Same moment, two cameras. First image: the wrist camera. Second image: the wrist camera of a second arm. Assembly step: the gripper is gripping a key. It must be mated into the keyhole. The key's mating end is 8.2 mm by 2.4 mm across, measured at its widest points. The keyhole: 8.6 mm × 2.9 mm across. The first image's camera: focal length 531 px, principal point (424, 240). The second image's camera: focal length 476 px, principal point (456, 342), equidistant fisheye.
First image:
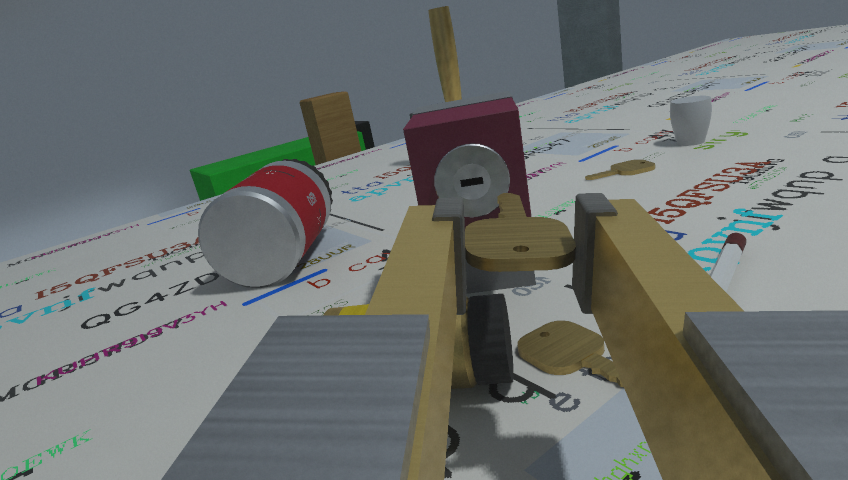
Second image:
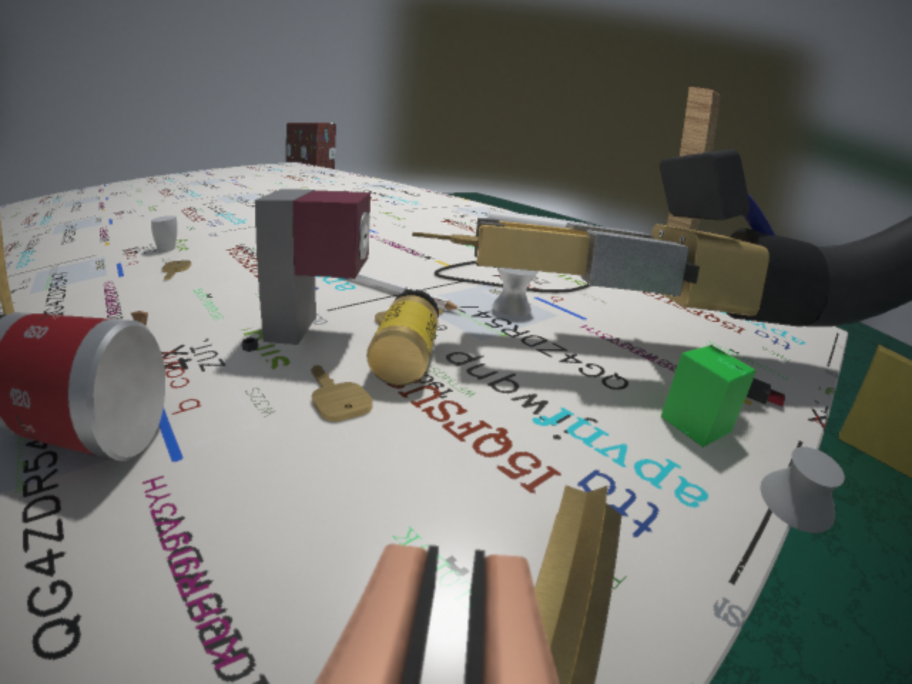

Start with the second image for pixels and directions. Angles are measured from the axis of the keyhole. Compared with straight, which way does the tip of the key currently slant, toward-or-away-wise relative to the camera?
Toward the camera
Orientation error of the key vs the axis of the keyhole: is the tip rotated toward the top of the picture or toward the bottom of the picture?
up
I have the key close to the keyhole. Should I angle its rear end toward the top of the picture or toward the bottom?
Top
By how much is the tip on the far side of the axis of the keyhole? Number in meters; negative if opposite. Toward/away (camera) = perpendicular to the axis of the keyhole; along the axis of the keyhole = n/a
0.0111
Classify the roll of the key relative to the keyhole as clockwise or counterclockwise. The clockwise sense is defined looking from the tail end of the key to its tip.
clockwise
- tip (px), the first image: (505, 196)
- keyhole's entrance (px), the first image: (471, 181)
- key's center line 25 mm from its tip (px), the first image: (512, 224)
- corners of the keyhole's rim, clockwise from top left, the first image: (460, 180), (482, 176), (483, 183), (461, 187)
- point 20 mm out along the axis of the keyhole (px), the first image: (471, 196)
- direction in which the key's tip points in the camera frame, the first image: [0.06, -0.39, 0.92]
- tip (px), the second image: (412, 234)
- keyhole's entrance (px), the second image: (365, 236)
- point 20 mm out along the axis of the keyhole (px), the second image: (397, 238)
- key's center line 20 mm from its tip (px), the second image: (444, 237)
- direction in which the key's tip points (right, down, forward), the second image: [-0.99, -0.11, -0.06]
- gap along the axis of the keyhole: 0.0275 m
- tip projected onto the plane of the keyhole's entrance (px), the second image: (368, 231)
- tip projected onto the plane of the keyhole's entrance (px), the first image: (501, 175)
